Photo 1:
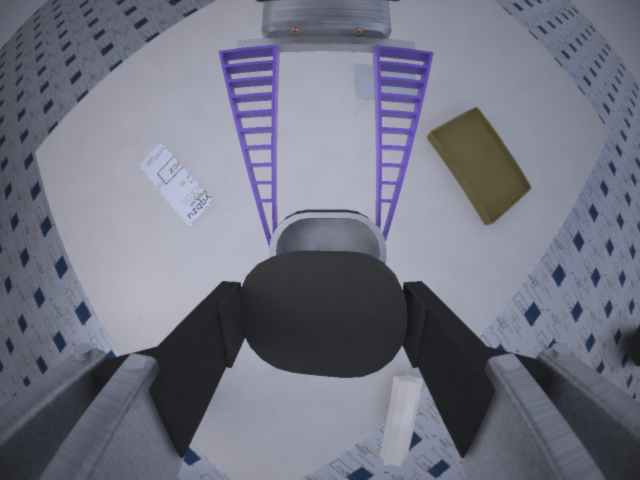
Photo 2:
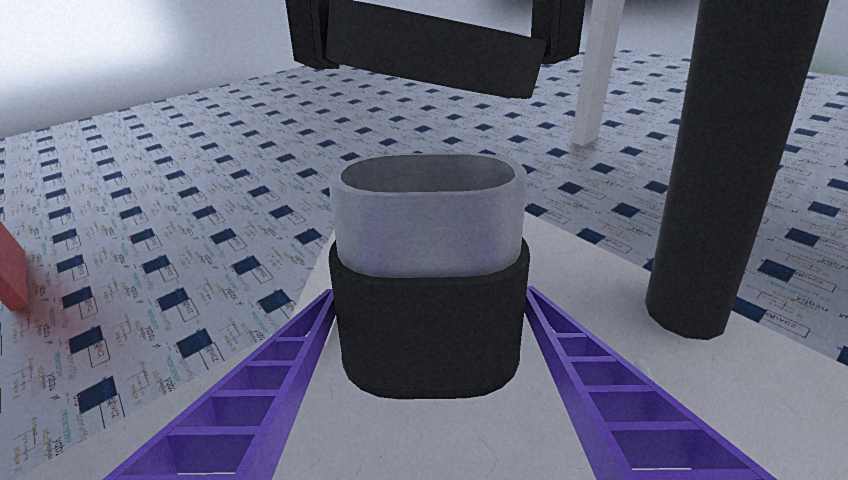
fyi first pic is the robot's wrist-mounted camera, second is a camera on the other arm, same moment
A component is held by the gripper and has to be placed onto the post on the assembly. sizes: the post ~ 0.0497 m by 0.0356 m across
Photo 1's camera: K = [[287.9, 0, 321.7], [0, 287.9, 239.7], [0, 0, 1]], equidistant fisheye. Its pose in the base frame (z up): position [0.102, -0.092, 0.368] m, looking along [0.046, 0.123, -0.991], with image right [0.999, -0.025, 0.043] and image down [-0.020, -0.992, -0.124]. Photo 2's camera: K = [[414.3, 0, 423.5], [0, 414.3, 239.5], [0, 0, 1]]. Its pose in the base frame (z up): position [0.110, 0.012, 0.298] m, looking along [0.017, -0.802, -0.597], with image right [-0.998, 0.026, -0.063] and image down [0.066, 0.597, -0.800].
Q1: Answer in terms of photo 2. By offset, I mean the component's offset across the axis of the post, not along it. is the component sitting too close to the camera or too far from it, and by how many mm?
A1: too far from the camera, 16 mm
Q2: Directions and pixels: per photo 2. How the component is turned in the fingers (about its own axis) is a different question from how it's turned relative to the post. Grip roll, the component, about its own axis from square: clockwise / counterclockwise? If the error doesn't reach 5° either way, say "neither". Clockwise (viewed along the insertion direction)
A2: neither
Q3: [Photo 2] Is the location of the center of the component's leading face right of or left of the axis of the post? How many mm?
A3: 1 mm right
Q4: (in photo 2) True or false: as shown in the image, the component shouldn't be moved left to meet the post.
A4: False
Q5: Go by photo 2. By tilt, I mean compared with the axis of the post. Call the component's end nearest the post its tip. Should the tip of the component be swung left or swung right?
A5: It should be swung right.
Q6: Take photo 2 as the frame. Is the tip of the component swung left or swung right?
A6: It's swung left.
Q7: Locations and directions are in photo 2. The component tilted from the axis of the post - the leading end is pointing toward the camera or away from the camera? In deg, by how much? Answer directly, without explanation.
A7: 0°
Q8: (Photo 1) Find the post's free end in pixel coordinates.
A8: (328, 255)
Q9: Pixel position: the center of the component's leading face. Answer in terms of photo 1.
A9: (325, 307)
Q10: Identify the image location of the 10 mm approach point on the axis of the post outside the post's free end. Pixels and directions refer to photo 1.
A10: (328, 258)
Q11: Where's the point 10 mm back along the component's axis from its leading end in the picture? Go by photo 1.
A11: (320, 316)
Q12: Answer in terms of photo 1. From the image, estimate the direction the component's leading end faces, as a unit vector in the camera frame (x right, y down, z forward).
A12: [0.20, -0.06, 0.98]
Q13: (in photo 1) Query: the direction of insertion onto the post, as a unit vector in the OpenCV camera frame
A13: [0.00, -0.05, 1.00]
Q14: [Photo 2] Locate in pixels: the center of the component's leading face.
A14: (430, 76)
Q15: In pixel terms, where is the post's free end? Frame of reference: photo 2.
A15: (427, 170)
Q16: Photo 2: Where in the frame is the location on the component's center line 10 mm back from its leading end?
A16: (437, 35)
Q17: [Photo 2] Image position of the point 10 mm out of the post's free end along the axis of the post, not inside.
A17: (426, 131)
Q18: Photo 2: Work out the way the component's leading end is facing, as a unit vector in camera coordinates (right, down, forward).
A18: [-0.18, 0.88, 0.43]
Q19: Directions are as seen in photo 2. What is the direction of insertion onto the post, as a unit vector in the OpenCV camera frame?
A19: [0.02, 0.89, 0.45]
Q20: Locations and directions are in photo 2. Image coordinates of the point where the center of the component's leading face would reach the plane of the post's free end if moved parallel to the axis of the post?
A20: (431, 154)
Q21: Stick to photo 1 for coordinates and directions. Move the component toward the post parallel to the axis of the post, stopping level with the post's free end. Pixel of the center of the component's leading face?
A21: (325, 293)
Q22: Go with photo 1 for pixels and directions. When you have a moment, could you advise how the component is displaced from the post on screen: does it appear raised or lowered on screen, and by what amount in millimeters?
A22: Lowered, 16 mm
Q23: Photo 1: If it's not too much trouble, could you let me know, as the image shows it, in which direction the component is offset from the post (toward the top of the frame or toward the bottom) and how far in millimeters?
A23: Toward the bottom of the frame, 16 mm
